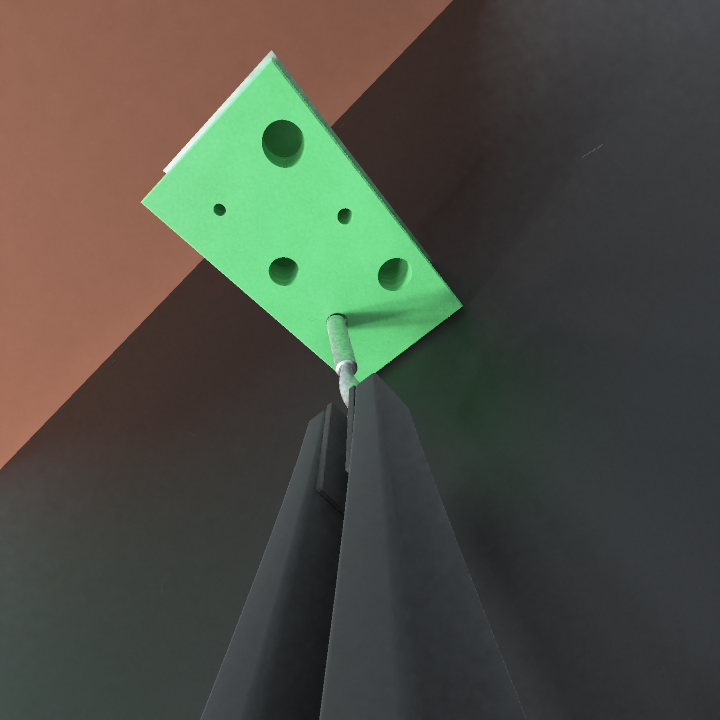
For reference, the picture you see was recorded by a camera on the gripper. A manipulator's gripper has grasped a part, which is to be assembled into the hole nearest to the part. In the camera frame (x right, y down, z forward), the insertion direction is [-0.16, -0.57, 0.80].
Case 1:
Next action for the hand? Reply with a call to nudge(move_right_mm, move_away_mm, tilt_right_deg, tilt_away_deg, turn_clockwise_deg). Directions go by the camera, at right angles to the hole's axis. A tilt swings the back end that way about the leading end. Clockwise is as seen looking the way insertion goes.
nudge(0.5, 0.4, 0, 0, 0)
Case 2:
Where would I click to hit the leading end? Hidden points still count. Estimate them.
(335, 322)
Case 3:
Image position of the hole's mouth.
(337, 322)
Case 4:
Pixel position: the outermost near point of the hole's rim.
(335, 314)
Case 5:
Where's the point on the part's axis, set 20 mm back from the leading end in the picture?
(343, 355)
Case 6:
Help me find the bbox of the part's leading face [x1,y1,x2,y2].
[328, 315, 343, 328]
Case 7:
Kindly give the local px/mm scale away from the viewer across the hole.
2.6
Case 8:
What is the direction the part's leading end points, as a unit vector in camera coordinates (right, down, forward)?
[-0.16, -0.57, 0.80]
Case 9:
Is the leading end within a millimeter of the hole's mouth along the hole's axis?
yes
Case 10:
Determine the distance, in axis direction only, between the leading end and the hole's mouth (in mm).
0
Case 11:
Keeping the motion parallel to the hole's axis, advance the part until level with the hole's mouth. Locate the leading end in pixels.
(335, 322)
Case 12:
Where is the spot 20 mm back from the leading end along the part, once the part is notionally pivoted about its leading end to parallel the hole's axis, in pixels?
(343, 355)
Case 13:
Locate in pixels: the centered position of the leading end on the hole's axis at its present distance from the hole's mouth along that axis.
(337, 322)
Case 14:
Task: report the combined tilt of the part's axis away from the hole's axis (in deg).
0
